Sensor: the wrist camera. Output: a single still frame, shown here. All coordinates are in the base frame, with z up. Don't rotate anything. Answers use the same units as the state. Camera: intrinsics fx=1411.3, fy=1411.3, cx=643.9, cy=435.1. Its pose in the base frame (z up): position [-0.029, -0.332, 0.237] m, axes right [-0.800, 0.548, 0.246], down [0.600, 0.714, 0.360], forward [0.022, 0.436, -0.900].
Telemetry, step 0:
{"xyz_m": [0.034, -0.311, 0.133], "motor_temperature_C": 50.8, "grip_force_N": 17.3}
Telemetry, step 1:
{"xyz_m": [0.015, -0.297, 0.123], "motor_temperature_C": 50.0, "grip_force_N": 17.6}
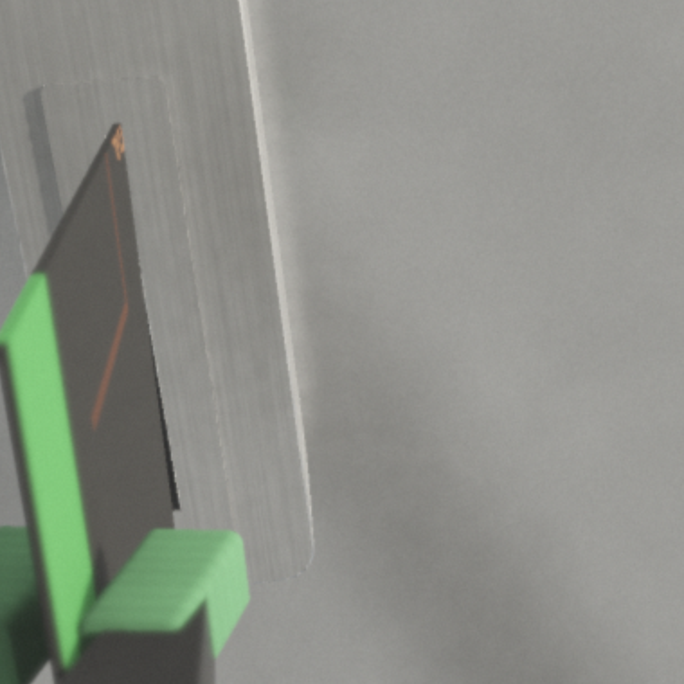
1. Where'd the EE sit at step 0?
[0.034, -0.311, 0.133]

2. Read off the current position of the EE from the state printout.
[0.015, -0.297, 0.123]

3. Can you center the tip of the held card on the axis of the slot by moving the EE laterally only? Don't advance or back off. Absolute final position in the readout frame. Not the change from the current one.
[0.020, -0.294, 0.123]
